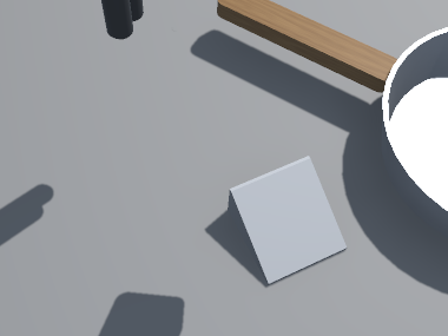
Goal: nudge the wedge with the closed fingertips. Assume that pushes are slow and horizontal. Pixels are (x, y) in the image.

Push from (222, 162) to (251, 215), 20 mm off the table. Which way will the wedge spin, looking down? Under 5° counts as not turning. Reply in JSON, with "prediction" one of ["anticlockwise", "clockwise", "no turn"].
{"prediction": "anticlockwise"}
